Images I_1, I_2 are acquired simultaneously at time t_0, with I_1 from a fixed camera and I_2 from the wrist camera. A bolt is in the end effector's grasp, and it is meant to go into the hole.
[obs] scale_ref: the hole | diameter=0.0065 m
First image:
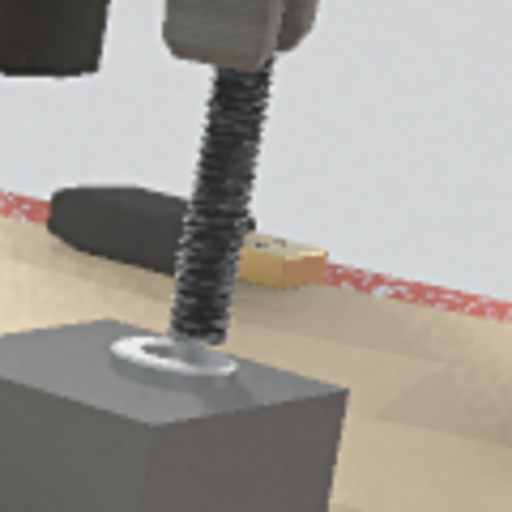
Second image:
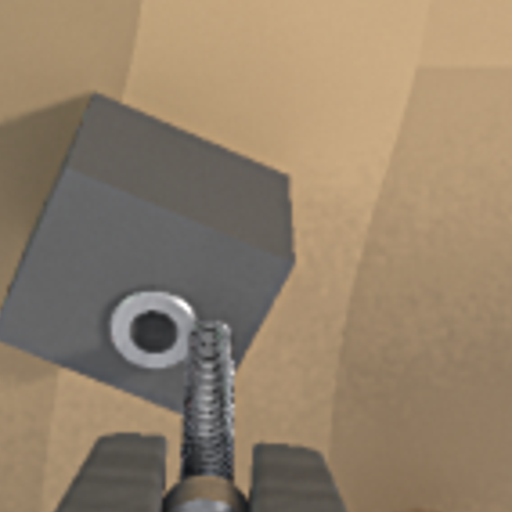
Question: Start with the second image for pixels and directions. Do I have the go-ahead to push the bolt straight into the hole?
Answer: No. Shift the bolt 7.3 mm to the left. Then slide it straight in.
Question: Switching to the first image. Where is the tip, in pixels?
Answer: (196, 337)
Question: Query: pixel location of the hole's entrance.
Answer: (174, 353)
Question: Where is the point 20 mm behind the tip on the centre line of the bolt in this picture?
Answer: (233, 124)
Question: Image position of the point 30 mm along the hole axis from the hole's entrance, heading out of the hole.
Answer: (230, 25)
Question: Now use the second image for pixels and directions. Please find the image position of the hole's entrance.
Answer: (153, 332)
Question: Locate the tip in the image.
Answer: (210, 338)
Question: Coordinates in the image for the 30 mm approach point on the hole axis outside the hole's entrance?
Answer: (130, 488)
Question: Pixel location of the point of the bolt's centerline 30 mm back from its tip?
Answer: (205, 497)
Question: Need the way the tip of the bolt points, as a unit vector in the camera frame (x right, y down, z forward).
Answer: [0.03, -0.37, 0.93]
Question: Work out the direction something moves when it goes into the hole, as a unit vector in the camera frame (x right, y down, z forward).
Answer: [0.05, -0.37, 0.93]
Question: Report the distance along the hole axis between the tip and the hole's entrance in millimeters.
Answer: 0.2 mm
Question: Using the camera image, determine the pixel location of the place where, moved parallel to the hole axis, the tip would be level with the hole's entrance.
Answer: (210, 337)
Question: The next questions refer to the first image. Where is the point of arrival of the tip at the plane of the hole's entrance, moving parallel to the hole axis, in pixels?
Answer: (195, 339)
